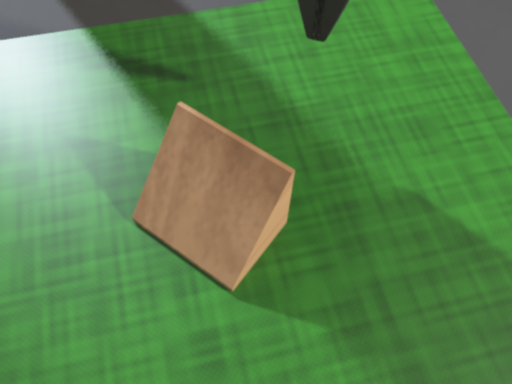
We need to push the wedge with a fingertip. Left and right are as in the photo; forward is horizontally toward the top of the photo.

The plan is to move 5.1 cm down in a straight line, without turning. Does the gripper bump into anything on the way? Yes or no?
Yes
